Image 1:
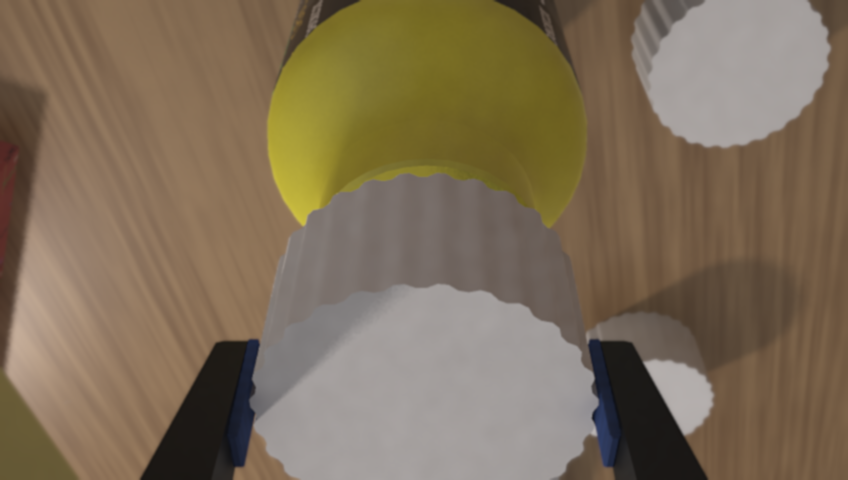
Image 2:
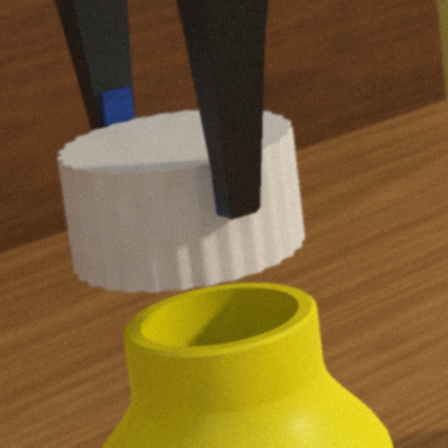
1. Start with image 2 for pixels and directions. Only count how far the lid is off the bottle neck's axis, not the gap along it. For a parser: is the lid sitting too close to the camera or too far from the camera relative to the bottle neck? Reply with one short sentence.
It is too close to the camera.
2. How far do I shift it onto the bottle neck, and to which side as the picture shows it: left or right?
5 mm to the right
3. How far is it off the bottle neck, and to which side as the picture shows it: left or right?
5 mm to the left
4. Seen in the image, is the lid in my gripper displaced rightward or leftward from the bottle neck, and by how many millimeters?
Leftward, 5 mm
